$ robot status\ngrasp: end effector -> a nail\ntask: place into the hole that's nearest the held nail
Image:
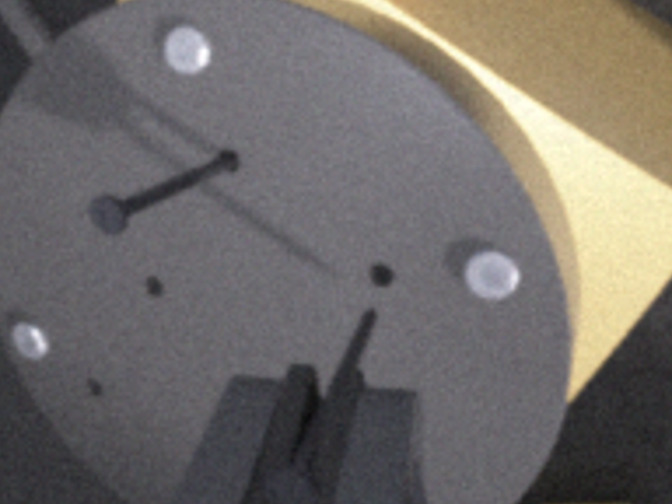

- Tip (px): (374, 308)
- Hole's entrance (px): (381, 275)
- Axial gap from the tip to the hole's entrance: 3.1 mm
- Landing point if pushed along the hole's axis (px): (381, 299)
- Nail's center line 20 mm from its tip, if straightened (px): (314, 383)

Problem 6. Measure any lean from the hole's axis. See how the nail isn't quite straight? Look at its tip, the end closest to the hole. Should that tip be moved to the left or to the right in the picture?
Right

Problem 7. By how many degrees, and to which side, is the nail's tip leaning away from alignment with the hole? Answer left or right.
8 degrees, left

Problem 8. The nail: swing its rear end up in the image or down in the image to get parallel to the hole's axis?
Down

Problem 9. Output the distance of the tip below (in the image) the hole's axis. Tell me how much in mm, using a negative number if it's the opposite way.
3.2

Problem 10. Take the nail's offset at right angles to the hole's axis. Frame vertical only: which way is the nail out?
Toward the bottom
